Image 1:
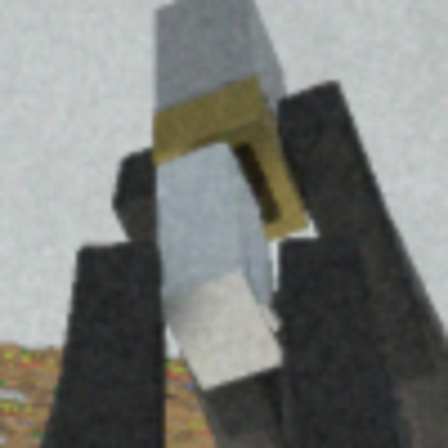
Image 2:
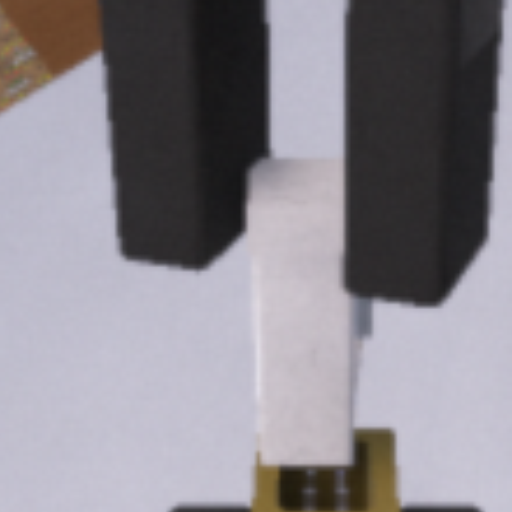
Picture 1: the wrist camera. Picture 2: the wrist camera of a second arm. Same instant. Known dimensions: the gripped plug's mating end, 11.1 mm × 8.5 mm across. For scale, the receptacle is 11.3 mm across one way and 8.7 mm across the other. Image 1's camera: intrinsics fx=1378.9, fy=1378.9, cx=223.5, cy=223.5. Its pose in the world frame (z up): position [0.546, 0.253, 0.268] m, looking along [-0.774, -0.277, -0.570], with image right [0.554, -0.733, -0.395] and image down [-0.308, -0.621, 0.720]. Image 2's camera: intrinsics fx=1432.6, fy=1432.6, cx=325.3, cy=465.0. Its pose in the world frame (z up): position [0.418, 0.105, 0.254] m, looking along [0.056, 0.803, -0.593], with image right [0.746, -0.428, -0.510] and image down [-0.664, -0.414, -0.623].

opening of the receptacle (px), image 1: (232,193)
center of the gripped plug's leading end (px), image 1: (208,190)
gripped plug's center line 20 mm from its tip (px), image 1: (218,302)
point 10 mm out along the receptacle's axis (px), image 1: (235,239)
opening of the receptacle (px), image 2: (325,474)
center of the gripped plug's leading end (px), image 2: (307,430)
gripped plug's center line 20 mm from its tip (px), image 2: (304,241)
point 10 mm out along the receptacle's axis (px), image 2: (325,381)
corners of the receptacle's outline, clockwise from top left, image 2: (279,440), (371,440), (375,511), (276,511)
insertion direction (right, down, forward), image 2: [0.00, 0.82, 0.57]
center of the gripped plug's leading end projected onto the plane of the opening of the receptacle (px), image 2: (307,456)
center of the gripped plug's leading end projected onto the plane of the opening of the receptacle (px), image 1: (208,177)

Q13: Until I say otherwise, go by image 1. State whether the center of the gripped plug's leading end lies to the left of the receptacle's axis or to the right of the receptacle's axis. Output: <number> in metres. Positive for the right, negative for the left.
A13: -0.0026

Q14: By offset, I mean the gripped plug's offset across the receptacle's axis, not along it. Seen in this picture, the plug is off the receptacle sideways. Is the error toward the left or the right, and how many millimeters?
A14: Toward the left, 2.6 mm

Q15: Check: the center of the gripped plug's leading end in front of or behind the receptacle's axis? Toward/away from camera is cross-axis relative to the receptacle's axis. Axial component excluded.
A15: in front

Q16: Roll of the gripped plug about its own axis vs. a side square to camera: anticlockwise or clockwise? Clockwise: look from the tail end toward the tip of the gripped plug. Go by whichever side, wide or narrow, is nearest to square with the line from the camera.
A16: anticlockwise

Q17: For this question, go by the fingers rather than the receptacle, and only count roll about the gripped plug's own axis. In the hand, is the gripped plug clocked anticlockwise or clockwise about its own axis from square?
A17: anticlockwise

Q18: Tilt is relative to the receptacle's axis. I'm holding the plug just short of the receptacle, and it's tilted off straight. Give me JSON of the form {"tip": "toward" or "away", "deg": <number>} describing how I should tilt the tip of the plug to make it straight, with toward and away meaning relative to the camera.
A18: {"tip": "away", "deg": 4}

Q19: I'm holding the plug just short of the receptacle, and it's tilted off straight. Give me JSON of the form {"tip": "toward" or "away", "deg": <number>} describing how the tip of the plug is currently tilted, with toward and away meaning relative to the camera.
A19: {"tip": "toward", "deg": 4}

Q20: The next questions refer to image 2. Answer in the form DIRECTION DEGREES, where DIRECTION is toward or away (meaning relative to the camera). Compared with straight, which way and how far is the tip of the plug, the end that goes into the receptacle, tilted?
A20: away 5

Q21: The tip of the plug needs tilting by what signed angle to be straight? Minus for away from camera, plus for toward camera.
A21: +5°
